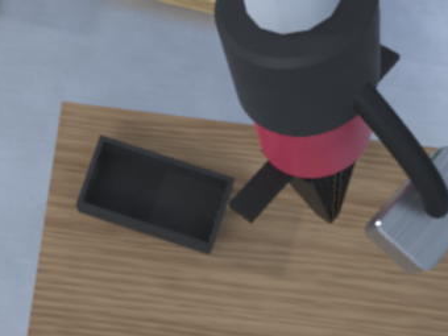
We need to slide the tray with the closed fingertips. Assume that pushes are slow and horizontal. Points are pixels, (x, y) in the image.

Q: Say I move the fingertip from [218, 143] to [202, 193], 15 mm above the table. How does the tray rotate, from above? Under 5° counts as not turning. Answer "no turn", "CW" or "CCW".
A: CW
